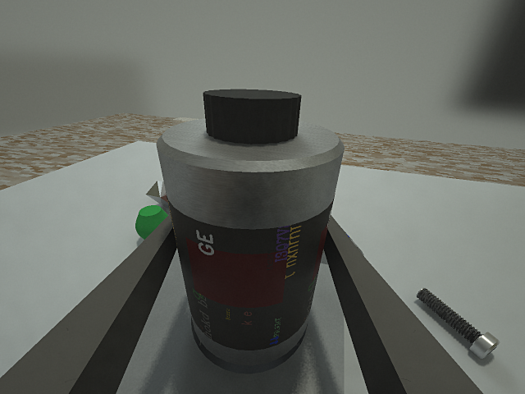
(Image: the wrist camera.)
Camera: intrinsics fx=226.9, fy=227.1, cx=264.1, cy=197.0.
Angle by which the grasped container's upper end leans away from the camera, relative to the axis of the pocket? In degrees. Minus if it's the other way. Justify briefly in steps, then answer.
If it were straight, the grasped container would be seen about 36° from end-on
It's seen about 36° from end-on
Its upper end leans 36 - 36 = 0°
Answer: 0
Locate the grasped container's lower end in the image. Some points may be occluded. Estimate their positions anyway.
(251, 303)
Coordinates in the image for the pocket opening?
(250, 307)
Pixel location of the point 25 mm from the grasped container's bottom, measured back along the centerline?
(251, 270)
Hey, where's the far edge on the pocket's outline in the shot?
(250, 264)
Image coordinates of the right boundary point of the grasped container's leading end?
(303, 302)
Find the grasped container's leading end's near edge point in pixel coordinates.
(251, 362)
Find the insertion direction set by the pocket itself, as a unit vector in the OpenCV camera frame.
[-0.04, 0.87, 0.49]
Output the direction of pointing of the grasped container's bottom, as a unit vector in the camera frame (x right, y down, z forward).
[-0.03, 0.87, 0.49]
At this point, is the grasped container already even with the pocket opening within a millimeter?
No
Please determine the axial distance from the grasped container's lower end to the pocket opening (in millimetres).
4.0
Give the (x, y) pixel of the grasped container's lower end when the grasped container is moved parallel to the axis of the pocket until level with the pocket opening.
(251, 307)
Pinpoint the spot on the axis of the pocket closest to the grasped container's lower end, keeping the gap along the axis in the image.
(250, 302)
